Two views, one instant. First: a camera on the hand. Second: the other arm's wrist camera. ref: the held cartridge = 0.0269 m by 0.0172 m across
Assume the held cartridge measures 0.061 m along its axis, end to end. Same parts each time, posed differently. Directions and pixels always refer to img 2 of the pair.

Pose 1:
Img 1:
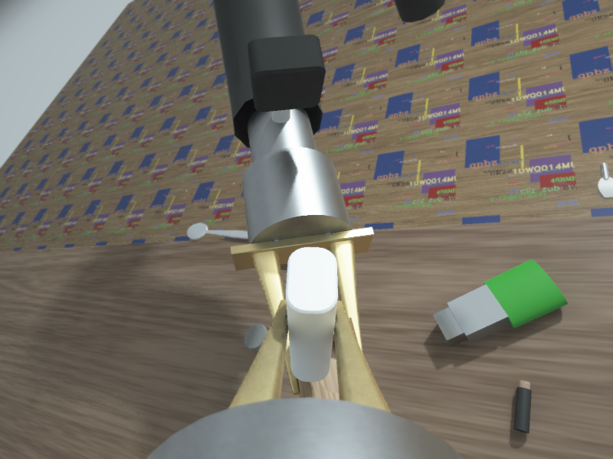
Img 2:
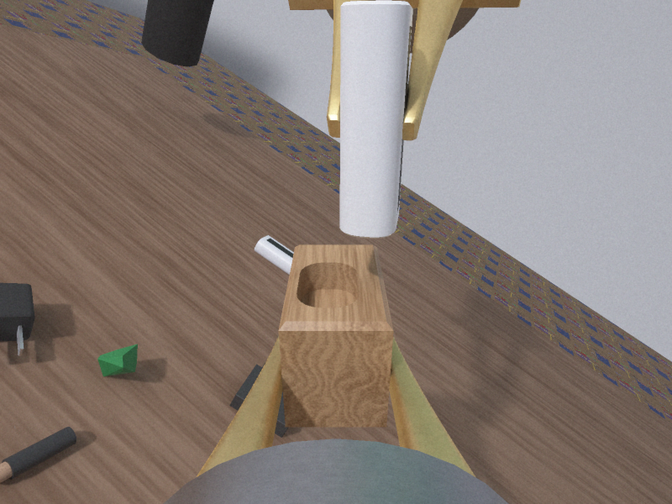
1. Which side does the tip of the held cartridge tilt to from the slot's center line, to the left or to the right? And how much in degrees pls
0°
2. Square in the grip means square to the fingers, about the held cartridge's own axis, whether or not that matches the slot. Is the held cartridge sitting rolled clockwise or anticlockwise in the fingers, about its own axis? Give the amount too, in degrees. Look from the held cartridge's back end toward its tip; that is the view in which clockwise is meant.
0°
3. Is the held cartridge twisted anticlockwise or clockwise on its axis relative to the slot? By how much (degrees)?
11° clockwise
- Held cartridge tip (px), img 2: [370, 221]
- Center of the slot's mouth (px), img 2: [328, 283]
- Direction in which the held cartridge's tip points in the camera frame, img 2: [0.00, 0.90, 0.44]

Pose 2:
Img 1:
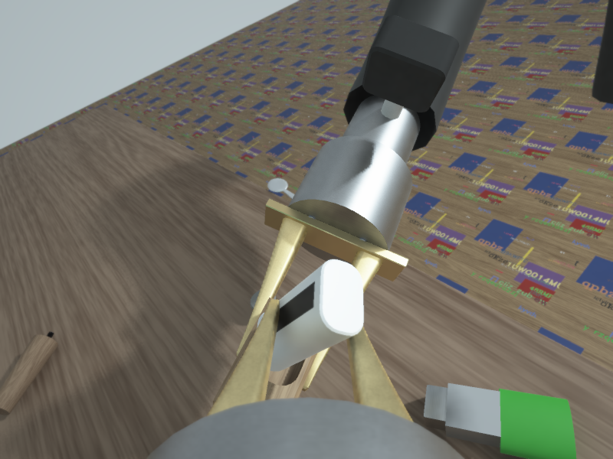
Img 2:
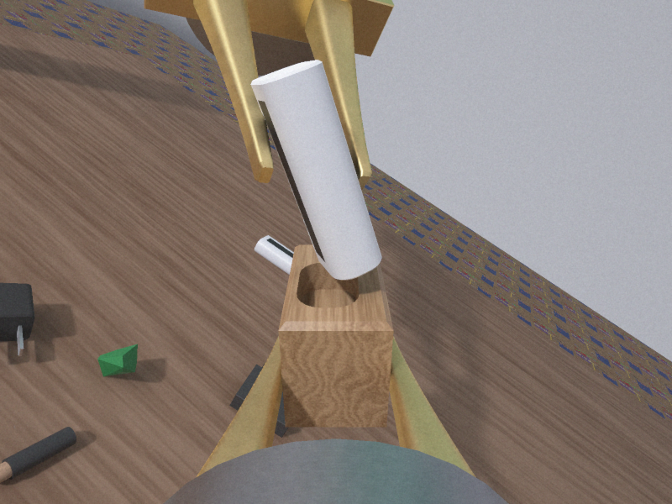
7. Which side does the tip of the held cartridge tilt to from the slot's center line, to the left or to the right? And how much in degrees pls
18° right
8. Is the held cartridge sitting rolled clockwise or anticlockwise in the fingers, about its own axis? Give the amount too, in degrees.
2° clockwise
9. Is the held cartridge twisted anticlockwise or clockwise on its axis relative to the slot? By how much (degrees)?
21° anticlockwise
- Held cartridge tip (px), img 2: [349, 259]
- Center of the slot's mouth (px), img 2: [328, 283]
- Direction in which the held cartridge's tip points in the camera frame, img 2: [0.30, 0.84, 0.44]

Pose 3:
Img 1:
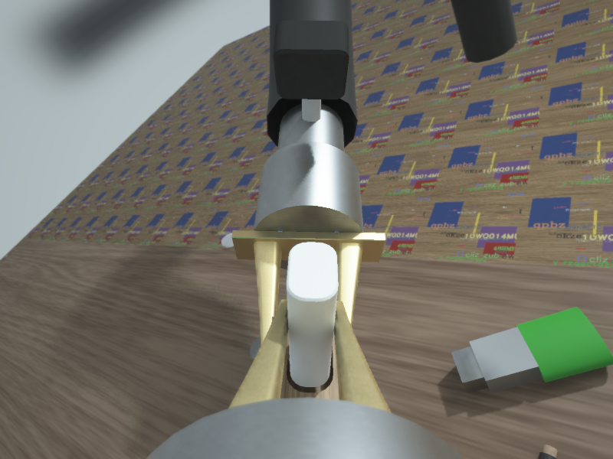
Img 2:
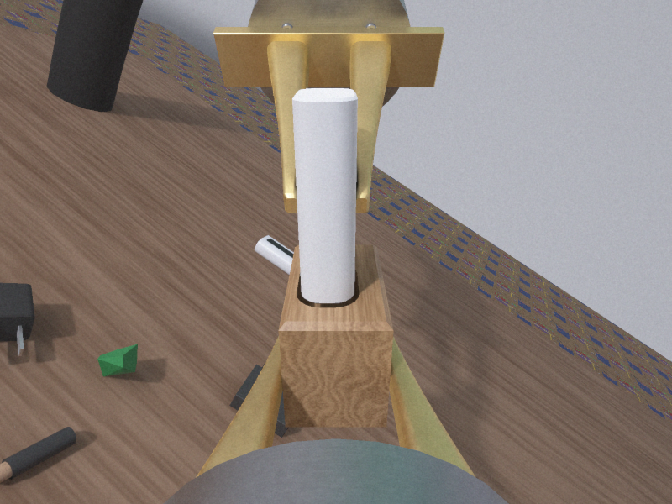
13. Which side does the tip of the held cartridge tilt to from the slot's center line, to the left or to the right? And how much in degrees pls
0°
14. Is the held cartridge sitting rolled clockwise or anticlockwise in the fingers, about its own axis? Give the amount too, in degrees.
0°
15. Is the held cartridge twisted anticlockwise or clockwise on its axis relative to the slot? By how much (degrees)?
0°
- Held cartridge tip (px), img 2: [328, 283]
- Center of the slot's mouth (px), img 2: [328, 283]
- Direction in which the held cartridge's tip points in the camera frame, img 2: [0.00, 0.90, 0.44]

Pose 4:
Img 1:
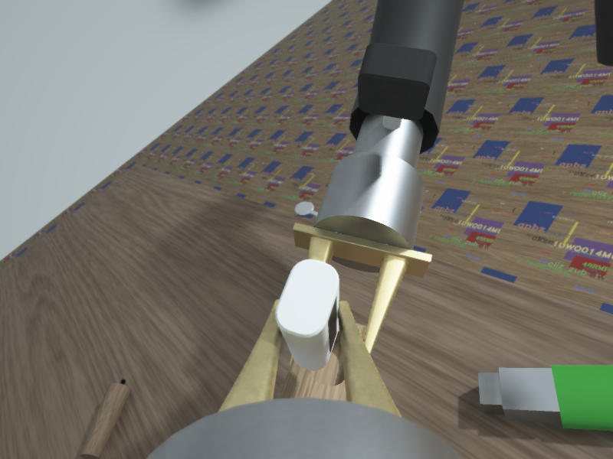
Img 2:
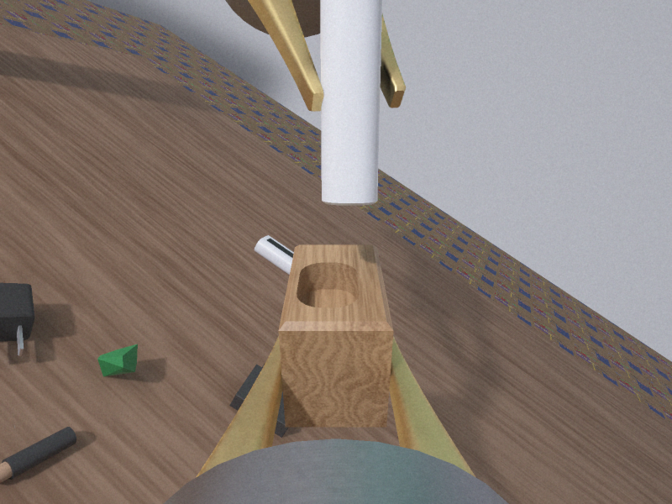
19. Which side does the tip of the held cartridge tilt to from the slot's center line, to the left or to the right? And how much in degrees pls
0°
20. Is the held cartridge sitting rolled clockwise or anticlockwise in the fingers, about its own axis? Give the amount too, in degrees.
18° clockwise
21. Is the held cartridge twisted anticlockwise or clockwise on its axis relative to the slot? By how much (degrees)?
3° clockwise
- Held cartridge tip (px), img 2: [349, 200]
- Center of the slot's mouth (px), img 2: [328, 283]
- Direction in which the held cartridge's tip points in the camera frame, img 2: [0.00, 0.97, 0.24]

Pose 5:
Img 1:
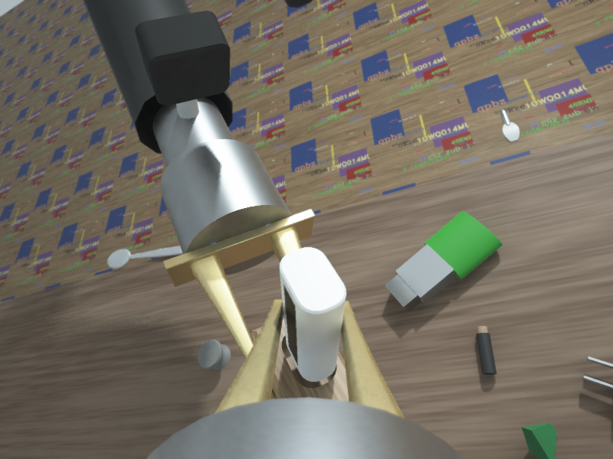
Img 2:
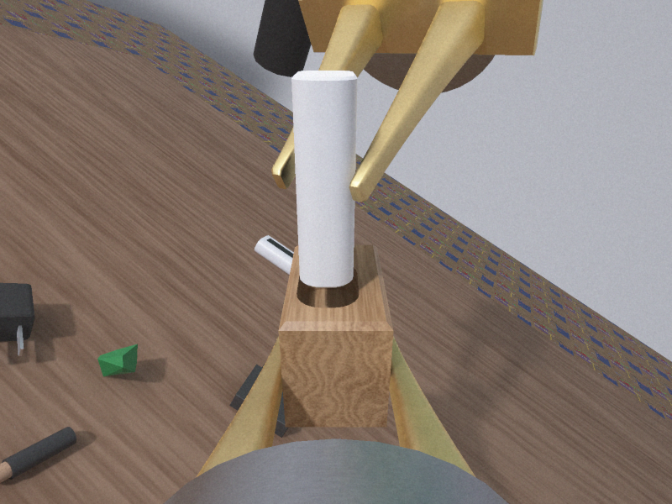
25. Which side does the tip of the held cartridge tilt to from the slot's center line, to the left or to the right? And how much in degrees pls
0°
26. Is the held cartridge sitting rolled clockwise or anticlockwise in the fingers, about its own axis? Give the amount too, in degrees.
27° anticlockwise
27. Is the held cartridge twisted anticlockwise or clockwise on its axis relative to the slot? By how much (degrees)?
0°
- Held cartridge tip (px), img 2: [326, 268]
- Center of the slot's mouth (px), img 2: [328, 283]
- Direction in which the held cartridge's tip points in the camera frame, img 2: [0.00, 0.90, 0.44]

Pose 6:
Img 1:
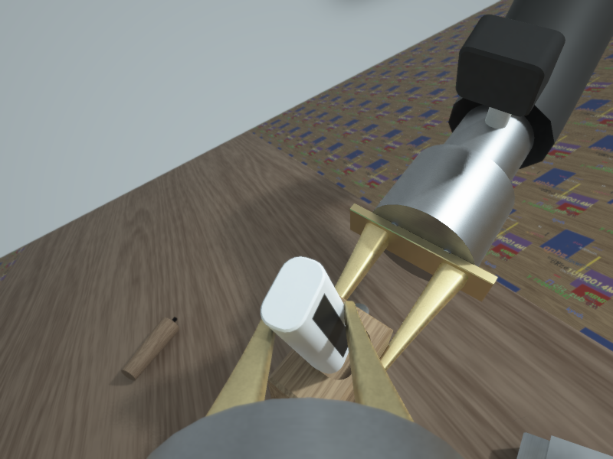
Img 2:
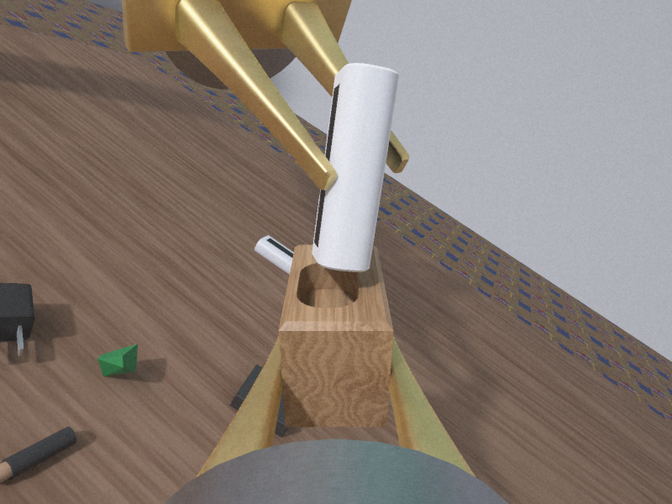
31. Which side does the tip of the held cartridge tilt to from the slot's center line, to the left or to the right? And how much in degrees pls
8° left
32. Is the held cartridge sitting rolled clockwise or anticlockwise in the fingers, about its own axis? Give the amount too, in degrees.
26° clockwise
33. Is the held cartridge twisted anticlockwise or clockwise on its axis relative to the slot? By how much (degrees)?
9° anticlockwise
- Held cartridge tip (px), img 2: [339, 262]
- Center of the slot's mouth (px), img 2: [328, 283]
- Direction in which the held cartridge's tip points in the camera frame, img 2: [-0.14, 0.97, 0.18]
